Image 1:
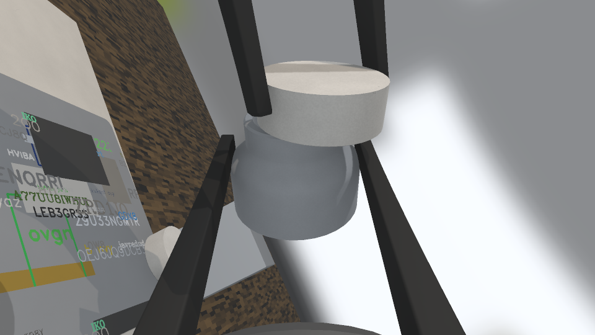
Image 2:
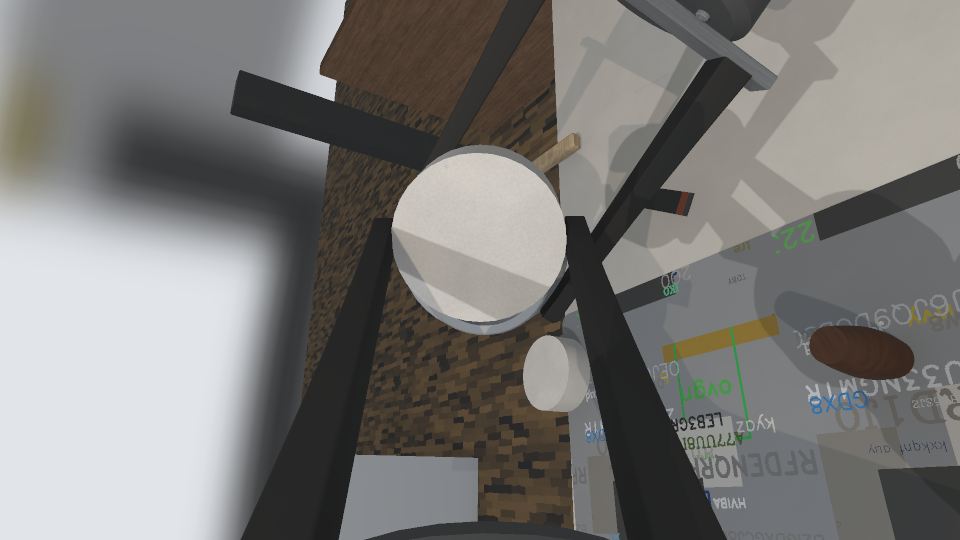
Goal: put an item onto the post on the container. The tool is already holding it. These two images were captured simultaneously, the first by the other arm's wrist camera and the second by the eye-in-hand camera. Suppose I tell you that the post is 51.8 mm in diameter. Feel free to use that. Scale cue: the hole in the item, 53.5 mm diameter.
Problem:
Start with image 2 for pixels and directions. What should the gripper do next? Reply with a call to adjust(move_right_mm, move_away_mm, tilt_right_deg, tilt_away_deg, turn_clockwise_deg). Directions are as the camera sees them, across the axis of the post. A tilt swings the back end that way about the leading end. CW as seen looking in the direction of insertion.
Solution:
adjust(0.5, 21.0, 4, 0, 0)
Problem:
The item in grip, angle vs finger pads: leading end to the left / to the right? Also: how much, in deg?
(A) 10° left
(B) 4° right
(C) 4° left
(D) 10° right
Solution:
B
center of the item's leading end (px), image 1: [319, 120]
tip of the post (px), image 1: [293, 115]
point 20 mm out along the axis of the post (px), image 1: [292, 77]
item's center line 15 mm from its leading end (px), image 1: [321, 88]
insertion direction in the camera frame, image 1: [0.02, 0.85, 0.52]
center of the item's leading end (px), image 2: [481, 225]
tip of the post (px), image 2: [484, 275]
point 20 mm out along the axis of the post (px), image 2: [485, 294]
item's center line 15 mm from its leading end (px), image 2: [479, 236]
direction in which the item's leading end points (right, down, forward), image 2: [0.06, -0.34, 0.94]
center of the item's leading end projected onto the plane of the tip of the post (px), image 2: [481, 222]
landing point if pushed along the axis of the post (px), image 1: [319, 129]
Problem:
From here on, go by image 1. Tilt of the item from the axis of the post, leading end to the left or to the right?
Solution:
left
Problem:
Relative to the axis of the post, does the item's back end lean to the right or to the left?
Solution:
right
